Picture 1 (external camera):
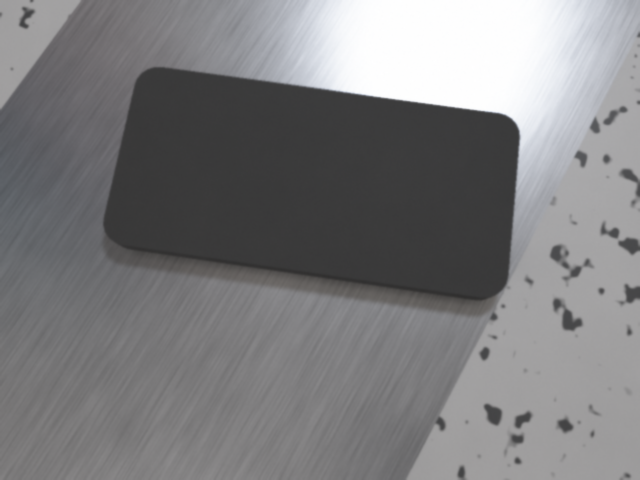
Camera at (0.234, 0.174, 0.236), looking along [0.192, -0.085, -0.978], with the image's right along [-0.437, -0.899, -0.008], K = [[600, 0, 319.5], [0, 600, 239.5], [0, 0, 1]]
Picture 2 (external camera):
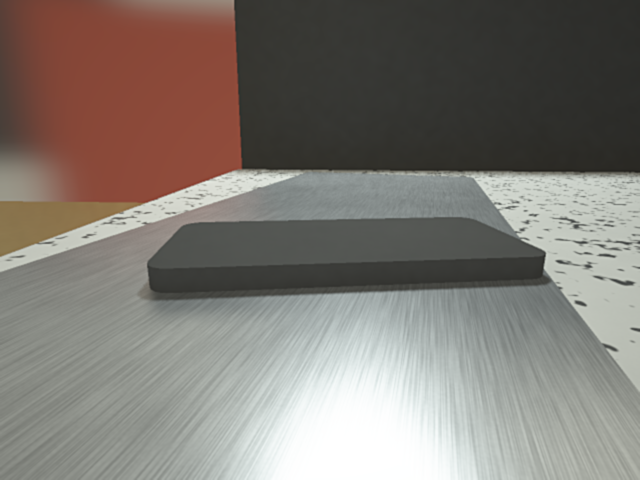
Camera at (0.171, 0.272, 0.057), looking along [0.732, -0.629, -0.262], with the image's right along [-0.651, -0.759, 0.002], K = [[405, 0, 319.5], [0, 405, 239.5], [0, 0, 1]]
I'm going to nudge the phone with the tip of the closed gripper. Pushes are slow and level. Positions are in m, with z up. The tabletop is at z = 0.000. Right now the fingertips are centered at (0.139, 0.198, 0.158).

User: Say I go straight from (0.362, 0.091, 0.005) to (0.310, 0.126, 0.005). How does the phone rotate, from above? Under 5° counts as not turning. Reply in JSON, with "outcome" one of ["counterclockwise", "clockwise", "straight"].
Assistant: {"outcome": "clockwise"}
